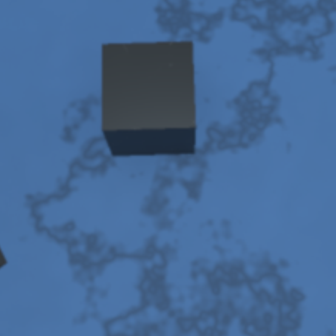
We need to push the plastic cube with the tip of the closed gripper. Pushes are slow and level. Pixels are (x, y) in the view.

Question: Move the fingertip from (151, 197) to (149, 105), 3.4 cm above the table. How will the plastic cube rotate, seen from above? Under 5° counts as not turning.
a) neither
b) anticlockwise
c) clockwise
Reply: a
